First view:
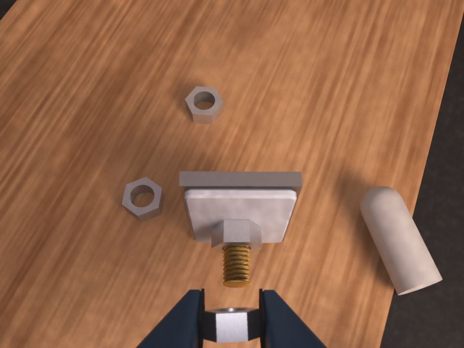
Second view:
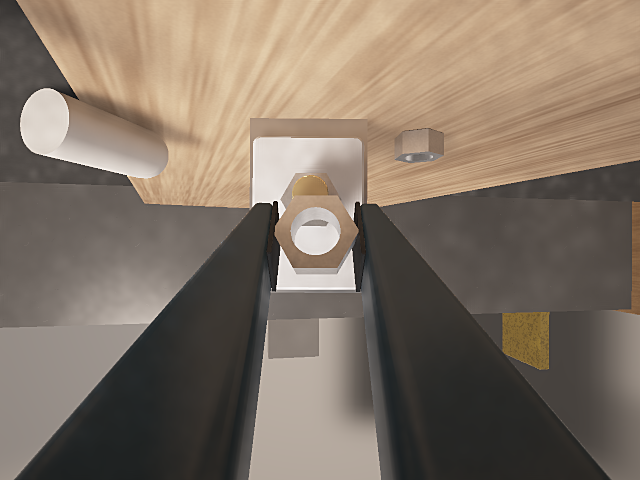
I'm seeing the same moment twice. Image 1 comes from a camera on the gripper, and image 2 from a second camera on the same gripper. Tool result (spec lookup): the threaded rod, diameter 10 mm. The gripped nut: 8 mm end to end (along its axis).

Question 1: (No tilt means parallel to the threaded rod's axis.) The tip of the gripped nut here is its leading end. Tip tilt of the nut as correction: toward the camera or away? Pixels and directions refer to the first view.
As correction, the tip should be tilted 14.0° away from the camera.
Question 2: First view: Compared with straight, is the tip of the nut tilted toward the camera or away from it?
The tip is tilted 14.0° toward the camera.
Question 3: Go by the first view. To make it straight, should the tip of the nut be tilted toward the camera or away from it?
The tip should be tilted 14.0° away from the camera.
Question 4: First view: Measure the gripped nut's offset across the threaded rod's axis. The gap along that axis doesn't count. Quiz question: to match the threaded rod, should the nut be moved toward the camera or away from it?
Away from it
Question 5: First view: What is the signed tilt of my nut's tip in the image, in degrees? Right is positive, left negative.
-2.4°
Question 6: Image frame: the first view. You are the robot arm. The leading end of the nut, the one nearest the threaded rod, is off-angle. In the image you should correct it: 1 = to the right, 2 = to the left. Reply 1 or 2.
1
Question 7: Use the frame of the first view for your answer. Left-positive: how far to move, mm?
-1.8 mm
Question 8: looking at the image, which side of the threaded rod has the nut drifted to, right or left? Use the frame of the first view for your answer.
left
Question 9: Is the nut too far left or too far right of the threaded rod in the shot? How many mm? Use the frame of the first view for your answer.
Left, 1.8 mm
